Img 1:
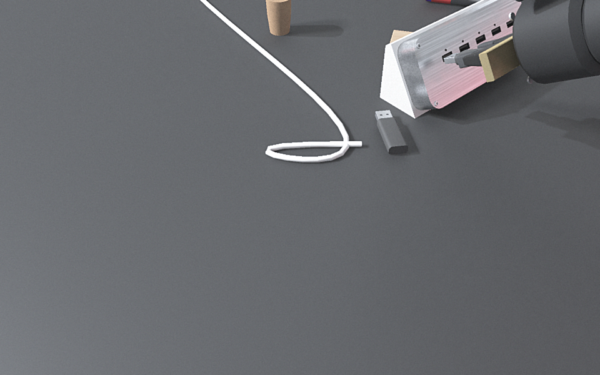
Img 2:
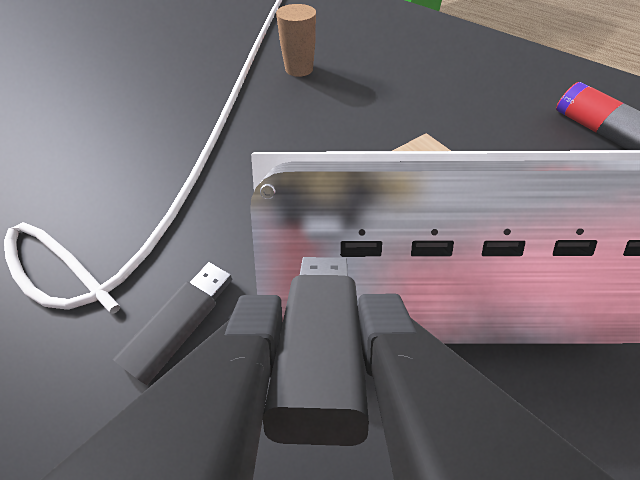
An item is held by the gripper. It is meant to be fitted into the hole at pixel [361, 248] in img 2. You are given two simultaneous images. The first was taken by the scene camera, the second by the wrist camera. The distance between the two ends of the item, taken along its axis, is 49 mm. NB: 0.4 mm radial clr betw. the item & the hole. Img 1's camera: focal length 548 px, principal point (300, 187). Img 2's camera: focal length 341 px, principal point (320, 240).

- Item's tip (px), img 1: (449, 58)
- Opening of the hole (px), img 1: (447, 56)
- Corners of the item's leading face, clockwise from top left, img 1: (443, 58), (453, 53), (455, 58), (444, 64)
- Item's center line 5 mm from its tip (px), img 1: (454, 58)
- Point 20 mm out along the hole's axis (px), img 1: (467, 52)
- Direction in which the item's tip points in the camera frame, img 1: [-0.52, -0.12, 0.84]
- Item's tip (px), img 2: (324, 264)
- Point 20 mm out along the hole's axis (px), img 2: (370, 279)
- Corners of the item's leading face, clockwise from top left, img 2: (302, 256), (346, 257), (346, 271), (303, 270)
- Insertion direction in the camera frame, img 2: [0.00, -0.36, 0.93]
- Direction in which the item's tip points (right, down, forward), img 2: [0.04, -0.42, 0.91]
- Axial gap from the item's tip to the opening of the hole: 11.6 mm
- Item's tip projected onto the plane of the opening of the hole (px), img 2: (324, 248)
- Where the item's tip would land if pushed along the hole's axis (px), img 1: (438, 60)
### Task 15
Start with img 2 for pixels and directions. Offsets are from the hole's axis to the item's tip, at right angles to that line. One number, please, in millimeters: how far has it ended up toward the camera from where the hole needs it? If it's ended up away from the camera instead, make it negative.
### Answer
+2.2 mm
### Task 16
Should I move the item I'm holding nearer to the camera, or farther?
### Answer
I should move it farther.
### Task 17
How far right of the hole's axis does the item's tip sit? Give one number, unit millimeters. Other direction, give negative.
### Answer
-11.1
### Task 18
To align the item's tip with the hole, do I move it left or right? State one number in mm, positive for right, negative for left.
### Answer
11.1
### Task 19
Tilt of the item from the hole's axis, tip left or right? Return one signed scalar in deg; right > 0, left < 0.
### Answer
3
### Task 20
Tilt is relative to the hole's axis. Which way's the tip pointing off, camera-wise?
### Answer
Toward the camera.
